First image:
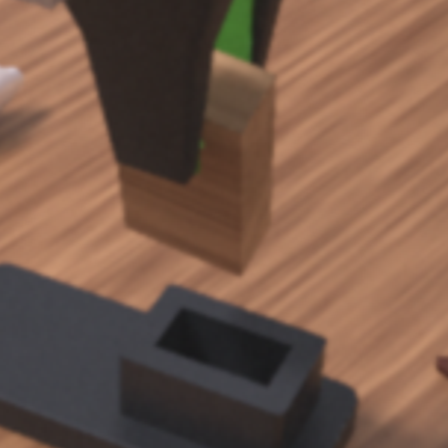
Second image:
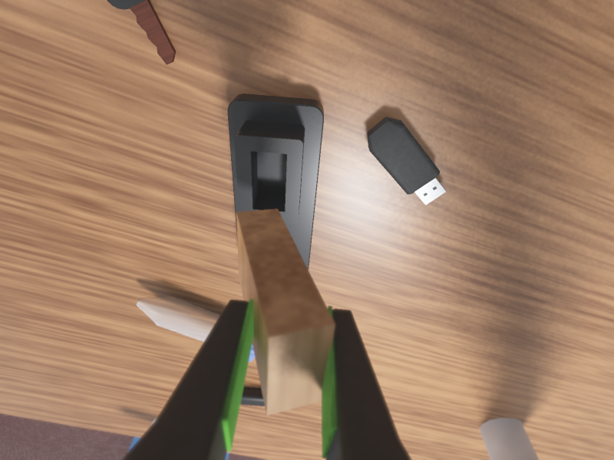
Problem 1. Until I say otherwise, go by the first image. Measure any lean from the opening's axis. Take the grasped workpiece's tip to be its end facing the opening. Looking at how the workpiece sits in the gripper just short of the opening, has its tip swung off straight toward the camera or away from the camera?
Its tip has swung 20° away from the camera.
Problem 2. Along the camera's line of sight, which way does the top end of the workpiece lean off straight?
Toward the camera
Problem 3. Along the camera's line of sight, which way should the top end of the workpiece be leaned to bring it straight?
Away from the camera
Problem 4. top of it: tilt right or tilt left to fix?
right
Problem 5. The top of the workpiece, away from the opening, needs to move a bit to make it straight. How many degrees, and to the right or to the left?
2° to the right
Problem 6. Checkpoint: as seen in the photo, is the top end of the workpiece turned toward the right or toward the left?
left
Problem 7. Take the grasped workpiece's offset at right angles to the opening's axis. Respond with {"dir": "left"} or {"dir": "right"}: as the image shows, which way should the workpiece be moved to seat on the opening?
{"dir": "right"}
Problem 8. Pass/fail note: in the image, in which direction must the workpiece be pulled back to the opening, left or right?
Right
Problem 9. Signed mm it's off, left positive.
6.9 mm
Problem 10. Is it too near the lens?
No
